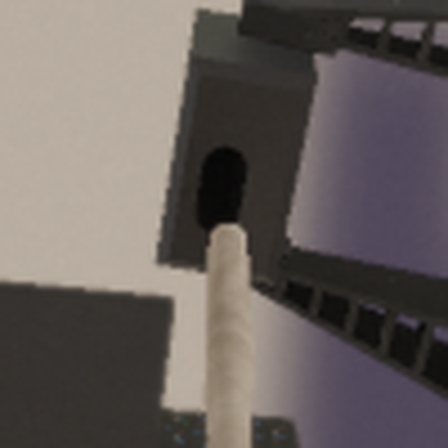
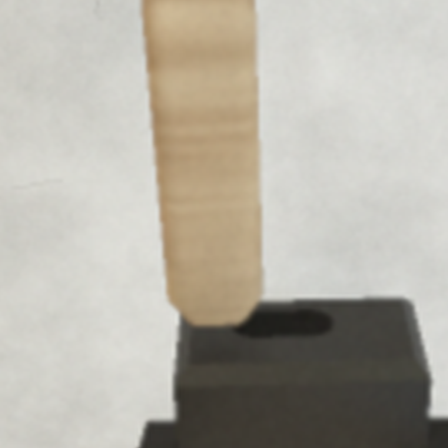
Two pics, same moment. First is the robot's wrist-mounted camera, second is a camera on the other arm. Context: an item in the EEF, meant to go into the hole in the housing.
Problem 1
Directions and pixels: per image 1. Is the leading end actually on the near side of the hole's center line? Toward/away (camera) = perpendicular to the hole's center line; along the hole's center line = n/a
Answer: No

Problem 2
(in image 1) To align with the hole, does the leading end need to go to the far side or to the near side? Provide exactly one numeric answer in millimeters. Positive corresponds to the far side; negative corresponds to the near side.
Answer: -10
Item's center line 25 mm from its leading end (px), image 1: (227, 317)
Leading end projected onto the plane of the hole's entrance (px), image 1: (226, 247)

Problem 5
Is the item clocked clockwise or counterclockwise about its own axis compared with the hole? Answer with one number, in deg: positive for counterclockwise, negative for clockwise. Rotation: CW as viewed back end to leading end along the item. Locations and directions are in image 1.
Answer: 5

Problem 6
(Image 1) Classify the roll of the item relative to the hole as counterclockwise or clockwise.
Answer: Counterclockwise
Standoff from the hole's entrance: 3 mm
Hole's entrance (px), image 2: (282, 323)
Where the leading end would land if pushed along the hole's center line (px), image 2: (217, 334)
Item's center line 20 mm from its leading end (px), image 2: (209, 194)
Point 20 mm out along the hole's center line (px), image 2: (280, 202)
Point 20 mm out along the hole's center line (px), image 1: (218, 235)
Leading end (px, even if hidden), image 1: (226, 253)
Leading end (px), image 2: (216, 317)
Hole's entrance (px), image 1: (220, 191)
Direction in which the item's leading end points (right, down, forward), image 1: [-0.01, -0.42, 0.91]
